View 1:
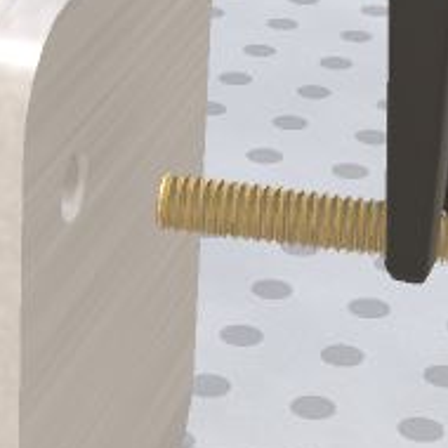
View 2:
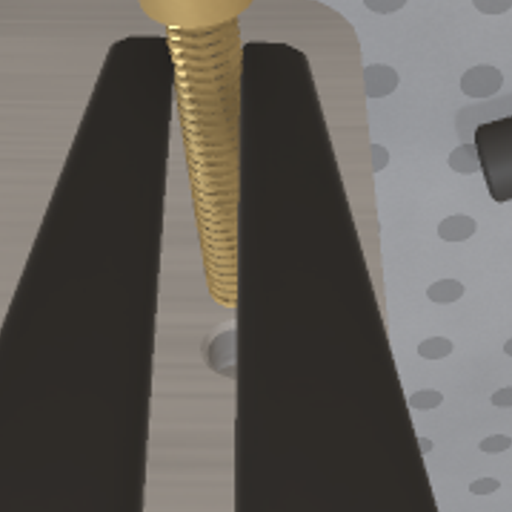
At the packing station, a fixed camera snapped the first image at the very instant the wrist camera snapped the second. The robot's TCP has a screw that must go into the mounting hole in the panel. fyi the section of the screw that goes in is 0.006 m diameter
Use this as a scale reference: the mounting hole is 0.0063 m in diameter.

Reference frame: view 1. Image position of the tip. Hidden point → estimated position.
[162, 200]
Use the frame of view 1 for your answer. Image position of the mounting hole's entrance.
[74, 185]
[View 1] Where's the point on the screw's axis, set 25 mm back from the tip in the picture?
[407, 232]
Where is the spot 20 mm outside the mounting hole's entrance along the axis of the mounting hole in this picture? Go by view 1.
[263, 217]
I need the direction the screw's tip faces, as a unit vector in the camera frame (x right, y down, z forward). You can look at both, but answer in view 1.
[-0.98, -0.11, 0.15]
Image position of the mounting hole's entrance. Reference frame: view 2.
[239, 348]
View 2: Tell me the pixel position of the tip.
[238, 286]
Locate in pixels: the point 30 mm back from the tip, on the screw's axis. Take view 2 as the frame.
[204, 39]
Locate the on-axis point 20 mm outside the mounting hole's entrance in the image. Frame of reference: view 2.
[234, 208]
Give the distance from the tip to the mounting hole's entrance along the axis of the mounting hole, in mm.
9.5 mm
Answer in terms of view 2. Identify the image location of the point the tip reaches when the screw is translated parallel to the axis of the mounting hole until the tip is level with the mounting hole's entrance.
[240, 348]
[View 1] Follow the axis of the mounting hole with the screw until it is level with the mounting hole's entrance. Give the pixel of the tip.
[73, 185]
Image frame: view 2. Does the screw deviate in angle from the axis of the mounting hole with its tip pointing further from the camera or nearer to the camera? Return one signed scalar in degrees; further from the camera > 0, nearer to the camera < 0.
0
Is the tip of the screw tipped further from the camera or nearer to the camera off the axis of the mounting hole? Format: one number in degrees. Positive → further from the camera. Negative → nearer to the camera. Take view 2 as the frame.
0
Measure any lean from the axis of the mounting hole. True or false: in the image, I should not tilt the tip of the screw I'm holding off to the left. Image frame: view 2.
False
